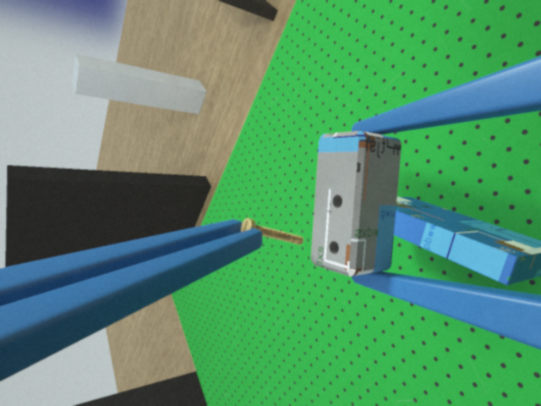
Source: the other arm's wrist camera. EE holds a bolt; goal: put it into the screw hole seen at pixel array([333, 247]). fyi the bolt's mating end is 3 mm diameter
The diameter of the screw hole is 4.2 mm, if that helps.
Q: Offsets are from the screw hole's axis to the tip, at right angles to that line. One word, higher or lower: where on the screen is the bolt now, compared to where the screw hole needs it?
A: higher
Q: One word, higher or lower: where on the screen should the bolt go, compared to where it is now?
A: lower
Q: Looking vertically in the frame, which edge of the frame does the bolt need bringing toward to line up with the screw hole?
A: The bottom edge
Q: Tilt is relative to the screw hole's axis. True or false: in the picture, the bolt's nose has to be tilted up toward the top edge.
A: True
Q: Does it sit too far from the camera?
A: Yes.
